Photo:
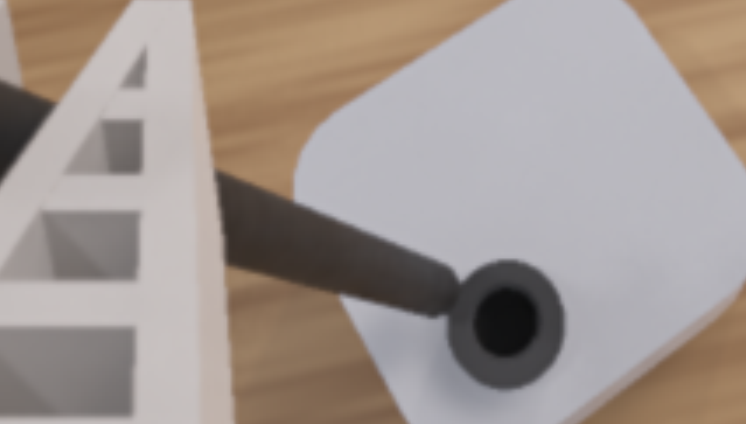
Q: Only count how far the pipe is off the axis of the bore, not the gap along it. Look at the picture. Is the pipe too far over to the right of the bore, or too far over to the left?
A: left

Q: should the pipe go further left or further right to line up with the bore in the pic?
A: further right

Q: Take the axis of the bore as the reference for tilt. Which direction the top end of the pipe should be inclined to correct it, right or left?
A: It should be inclined to the right.

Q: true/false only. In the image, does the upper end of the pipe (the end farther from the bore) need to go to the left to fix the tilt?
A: false

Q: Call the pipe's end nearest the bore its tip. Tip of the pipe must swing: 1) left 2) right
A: 1

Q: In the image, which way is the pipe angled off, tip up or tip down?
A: Tip up

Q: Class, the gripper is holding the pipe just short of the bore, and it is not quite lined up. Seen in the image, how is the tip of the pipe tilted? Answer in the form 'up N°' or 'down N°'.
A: up 2°

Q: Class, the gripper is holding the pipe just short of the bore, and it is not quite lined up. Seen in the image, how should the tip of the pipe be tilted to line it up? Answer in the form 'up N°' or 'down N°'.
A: down 2°

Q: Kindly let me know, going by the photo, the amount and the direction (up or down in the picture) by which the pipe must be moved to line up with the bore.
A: Down, 3 mm
